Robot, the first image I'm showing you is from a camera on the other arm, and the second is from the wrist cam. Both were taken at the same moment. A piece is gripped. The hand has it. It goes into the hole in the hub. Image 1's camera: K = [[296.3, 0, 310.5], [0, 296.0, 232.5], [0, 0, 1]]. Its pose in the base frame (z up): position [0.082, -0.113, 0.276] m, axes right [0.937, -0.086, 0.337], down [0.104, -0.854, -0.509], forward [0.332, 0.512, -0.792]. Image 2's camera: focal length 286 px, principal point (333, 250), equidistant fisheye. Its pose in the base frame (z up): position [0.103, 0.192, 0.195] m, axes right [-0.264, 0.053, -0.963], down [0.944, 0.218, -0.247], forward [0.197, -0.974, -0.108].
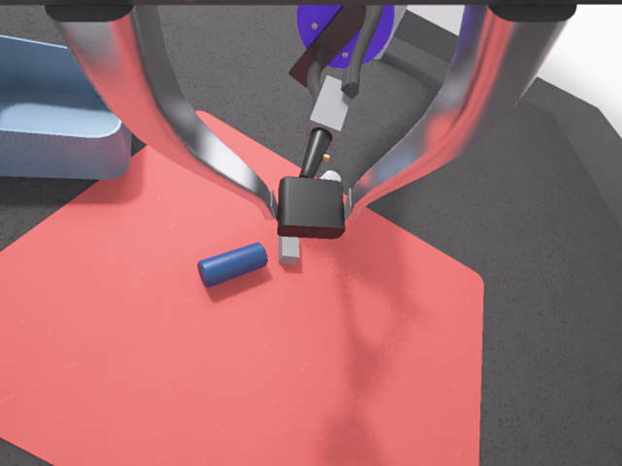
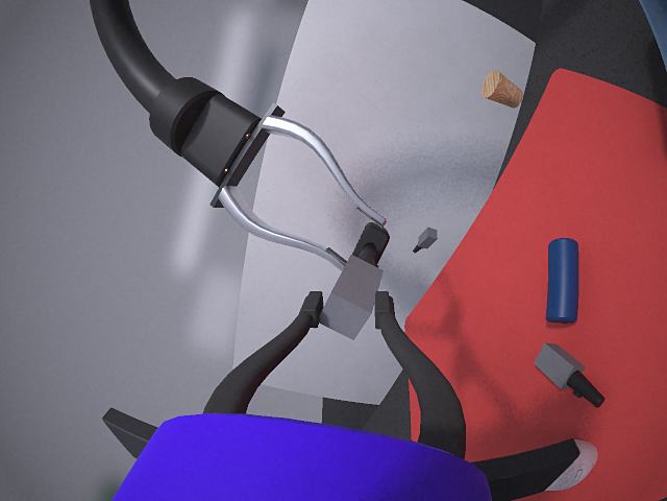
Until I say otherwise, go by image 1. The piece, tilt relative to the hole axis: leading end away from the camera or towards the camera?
towards
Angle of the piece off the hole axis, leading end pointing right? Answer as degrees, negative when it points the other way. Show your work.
Leading end at (305, 179)
50 mm back along its center line: (327, 118)
If it were straight, that would be at (304, 113)
The difference has a component of 23.4 px right
At about 1.51 px/mm, that's 23.4 / 1.51 = 15.5 mm
Its back end leans asin(15.5 / 50) = 18° that way, so its leading end points left
Answer: -18
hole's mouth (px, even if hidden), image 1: (305, 184)
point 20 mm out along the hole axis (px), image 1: (305, 156)
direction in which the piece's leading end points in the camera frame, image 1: [-0.29, 0.88, -0.37]
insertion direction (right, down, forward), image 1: [0.02, 0.94, -0.35]
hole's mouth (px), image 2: (370, 249)
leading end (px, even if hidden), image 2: (370, 250)
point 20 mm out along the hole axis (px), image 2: (370, 254)
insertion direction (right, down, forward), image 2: [0.14, -0.17, 0.98]
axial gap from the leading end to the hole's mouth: 3.1 mm
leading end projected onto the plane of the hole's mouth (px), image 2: (370, 249)
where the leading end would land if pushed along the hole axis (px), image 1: (305, 184)
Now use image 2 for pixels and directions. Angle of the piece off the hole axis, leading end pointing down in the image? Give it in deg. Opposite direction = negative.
-16
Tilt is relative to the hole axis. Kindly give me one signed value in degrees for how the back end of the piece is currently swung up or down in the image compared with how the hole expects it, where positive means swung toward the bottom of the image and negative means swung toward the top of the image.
+16°
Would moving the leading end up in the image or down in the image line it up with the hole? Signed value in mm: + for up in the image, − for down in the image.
0.0
